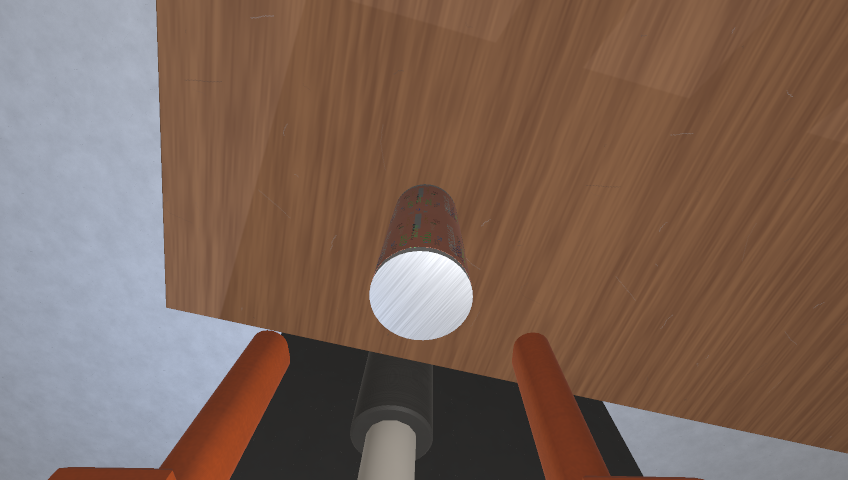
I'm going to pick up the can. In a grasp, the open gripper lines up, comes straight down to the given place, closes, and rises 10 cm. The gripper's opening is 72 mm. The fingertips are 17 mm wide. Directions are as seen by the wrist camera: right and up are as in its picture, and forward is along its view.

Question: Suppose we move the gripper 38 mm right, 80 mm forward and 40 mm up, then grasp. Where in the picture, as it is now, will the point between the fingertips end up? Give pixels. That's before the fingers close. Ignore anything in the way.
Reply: (480, 232)

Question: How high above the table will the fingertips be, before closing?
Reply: 110 mm

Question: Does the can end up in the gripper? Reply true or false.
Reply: false
